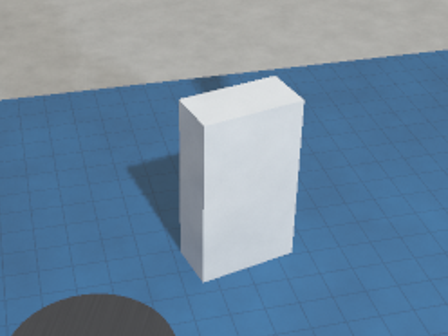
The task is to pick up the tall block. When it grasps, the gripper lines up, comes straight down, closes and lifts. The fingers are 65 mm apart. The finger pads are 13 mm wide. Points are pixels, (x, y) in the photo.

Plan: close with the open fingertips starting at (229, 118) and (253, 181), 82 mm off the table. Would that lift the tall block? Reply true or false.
true
